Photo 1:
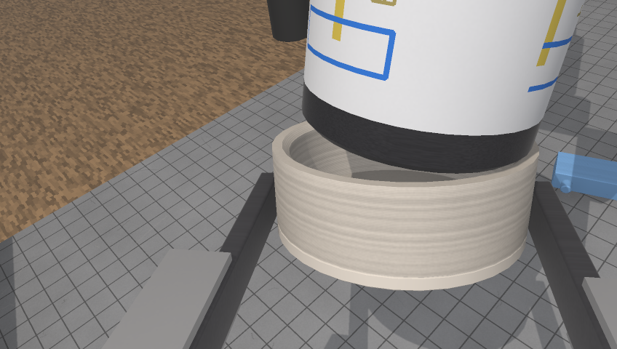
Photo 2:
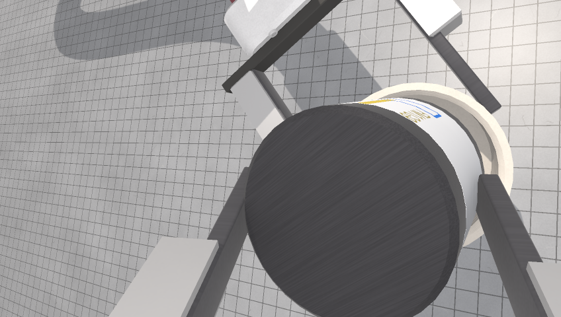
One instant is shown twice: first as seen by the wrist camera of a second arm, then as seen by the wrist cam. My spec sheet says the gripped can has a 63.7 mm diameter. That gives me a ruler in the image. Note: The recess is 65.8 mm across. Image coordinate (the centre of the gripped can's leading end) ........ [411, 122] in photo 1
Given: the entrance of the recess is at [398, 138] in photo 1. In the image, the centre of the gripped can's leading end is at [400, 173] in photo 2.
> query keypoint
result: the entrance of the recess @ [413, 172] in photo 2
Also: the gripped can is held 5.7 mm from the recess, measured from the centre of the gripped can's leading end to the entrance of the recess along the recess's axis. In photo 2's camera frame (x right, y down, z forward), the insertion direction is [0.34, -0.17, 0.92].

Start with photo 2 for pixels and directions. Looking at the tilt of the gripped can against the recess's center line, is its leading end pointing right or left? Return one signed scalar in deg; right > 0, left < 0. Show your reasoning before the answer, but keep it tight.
Leading end at [400, 173]
50 mm back along its center line: [359, 203]
If it were straight, that would be at [389, 206]
The difference has a component of 30.5 px left
At about 3.28 px/mm, that's 30.5 / 3.28 = 9.3 mm
Its tail end leans asin(9.3 / 50) = 11° that way, so its leading end points right
=> 11
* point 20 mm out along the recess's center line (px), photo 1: [400, 70]
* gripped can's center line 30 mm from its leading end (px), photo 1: [434, 13]
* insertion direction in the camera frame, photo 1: [0.04, 0.93, 0.36]
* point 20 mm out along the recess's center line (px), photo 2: [410, 182]
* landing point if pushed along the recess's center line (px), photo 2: [401, 171]
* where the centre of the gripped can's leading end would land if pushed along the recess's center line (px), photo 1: [411, 141]
